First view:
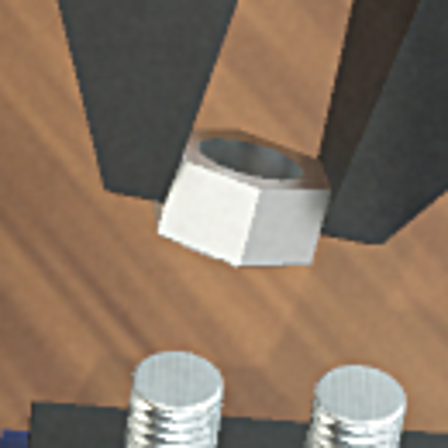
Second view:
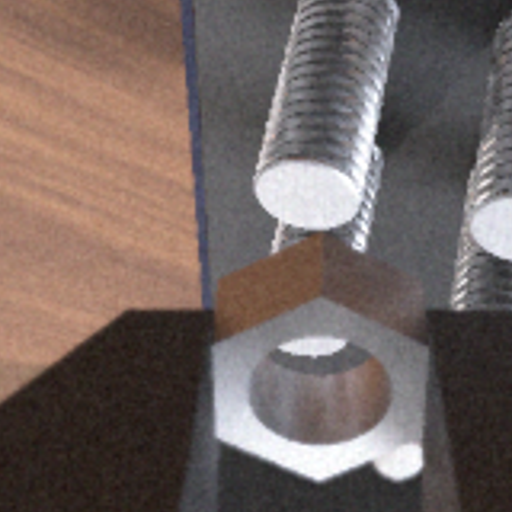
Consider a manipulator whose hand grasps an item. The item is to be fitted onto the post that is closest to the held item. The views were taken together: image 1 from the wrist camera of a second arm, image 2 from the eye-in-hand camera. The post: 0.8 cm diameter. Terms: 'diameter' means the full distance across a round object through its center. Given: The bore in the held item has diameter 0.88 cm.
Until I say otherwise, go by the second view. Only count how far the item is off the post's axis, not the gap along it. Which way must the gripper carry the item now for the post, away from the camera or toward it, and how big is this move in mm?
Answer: Away from the camera, 4.0 mm.

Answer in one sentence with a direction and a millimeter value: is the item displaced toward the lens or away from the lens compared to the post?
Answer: It is displaced 4.0 mm toward the lens.

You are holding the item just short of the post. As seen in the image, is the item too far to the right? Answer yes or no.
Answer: Yes

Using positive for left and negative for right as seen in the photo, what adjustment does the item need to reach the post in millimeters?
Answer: +2.7 mm

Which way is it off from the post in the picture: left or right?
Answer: Right

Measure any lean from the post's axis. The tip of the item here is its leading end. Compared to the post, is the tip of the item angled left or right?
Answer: Left.

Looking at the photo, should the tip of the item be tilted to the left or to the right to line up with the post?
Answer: To the right.

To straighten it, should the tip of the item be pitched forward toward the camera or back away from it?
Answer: The tip should be pitched forward toward the camera.

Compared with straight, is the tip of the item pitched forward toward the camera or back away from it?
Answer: The tip is pitched back away from the camera.
